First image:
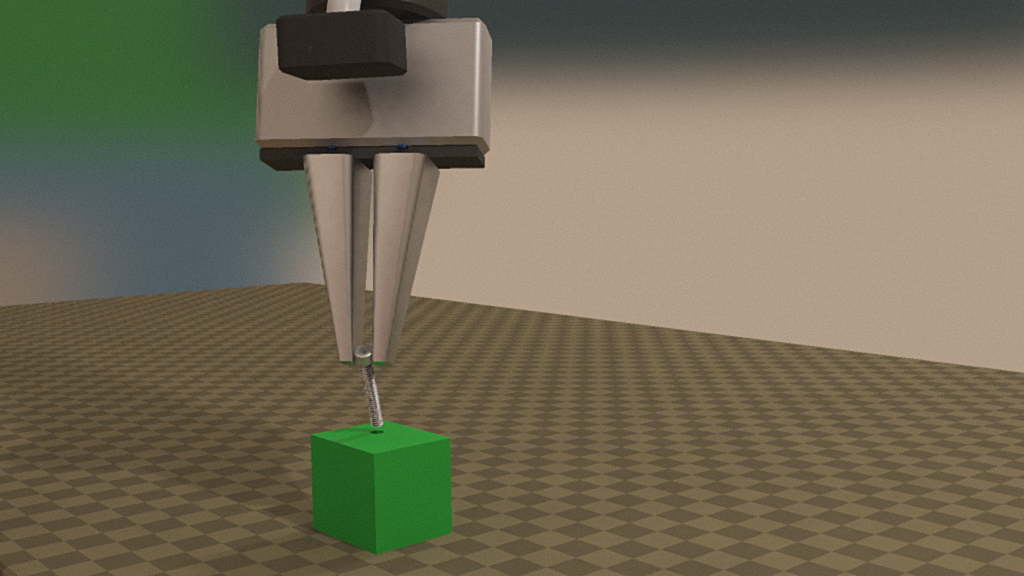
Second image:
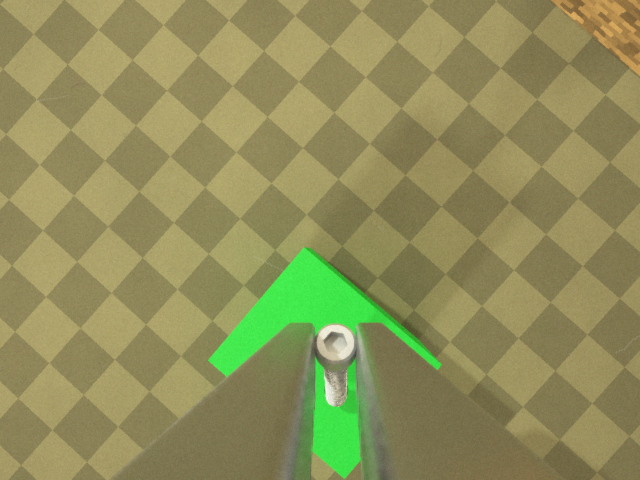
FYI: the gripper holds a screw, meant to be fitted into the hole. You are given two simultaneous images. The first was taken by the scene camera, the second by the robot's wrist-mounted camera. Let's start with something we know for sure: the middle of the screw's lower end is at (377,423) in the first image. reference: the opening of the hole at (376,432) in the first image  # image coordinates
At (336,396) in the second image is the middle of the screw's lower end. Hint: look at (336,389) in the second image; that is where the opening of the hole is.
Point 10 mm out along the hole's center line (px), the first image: (376,411)
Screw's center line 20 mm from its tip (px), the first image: (371,392)
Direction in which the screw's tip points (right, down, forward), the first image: [0.07, 0.82, 0.57]
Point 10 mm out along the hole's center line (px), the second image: (336,399)
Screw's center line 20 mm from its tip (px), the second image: (335,376)
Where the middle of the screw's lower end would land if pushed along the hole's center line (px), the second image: (336,393)
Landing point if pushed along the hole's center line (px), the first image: (377,431)
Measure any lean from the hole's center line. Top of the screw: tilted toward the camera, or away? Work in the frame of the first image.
Toward
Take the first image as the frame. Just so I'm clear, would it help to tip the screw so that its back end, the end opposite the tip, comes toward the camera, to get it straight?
No
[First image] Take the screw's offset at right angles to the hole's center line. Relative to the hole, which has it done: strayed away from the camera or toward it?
away
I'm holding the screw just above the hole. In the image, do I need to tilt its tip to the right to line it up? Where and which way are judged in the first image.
No
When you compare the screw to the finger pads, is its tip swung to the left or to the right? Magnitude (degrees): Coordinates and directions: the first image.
0 degrees
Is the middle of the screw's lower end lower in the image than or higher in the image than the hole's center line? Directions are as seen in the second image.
Lower
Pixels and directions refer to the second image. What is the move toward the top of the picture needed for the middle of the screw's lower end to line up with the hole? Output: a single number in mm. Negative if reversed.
1
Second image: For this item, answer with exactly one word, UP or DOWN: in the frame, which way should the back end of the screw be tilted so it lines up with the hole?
DOWN
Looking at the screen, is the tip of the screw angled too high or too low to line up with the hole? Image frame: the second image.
Too low
